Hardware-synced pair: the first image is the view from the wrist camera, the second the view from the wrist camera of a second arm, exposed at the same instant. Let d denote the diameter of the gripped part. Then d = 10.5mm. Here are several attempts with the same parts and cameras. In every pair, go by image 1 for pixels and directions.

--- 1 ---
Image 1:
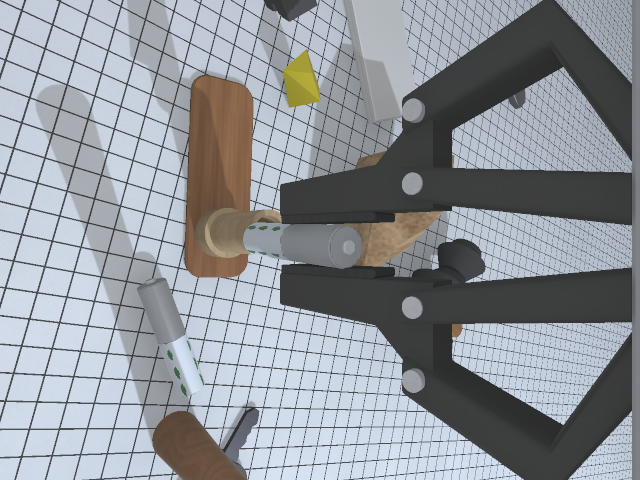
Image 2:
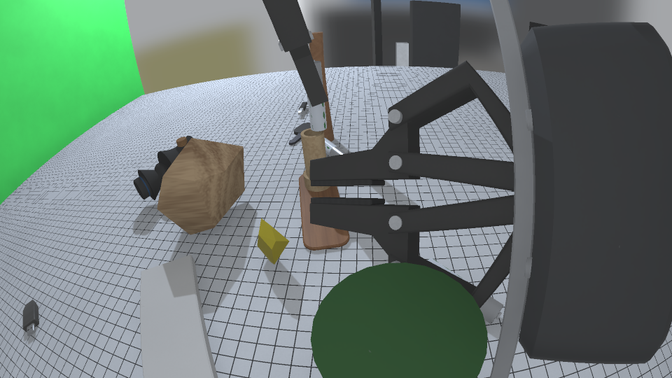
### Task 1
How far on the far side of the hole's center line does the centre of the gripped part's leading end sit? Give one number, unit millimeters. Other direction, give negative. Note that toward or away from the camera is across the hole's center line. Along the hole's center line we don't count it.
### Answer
-4.8

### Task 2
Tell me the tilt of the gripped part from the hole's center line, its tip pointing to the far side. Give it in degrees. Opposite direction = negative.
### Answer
0
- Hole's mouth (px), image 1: [269, 232]

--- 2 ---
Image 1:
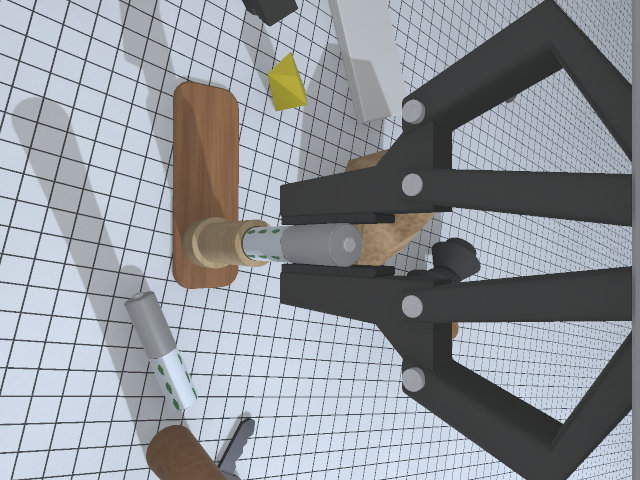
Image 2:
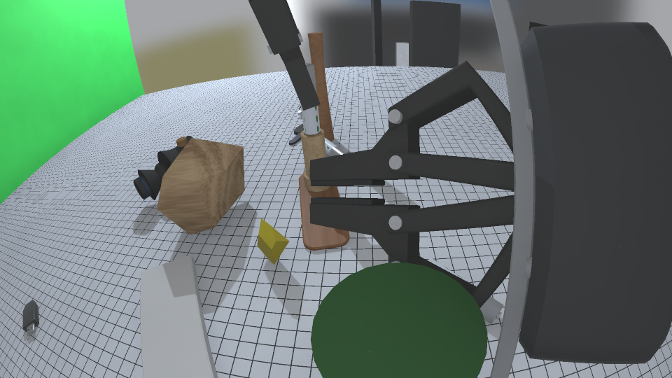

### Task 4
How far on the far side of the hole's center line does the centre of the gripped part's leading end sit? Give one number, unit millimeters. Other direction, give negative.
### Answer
-0.1

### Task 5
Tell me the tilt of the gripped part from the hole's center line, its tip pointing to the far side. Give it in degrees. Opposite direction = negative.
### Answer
0
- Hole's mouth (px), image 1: [256, 243]

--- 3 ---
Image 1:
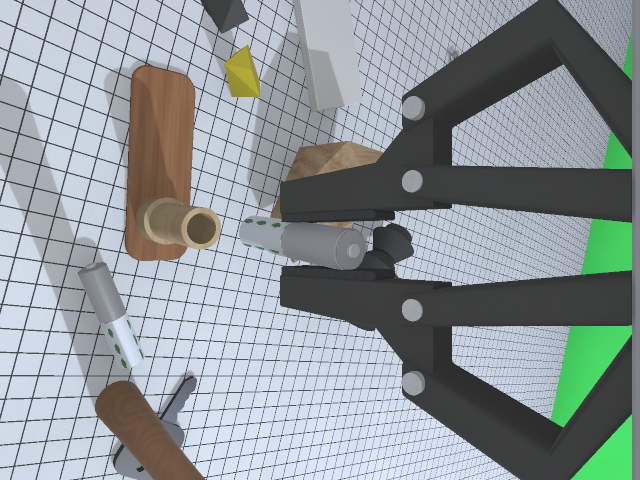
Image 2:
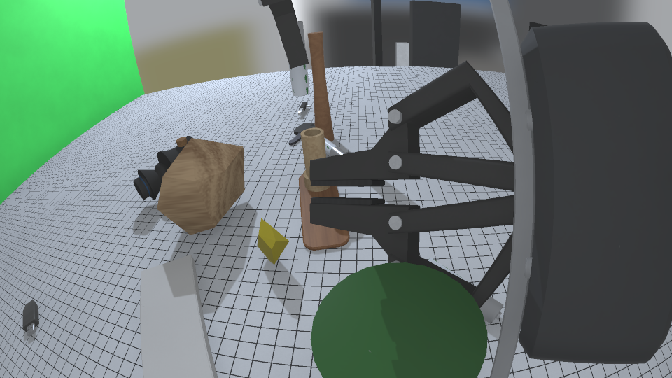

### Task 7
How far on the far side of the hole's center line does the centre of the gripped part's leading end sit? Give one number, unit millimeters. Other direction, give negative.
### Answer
3.7

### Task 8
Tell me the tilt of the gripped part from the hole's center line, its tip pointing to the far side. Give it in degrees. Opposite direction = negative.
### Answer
0
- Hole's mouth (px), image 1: [201, 228]
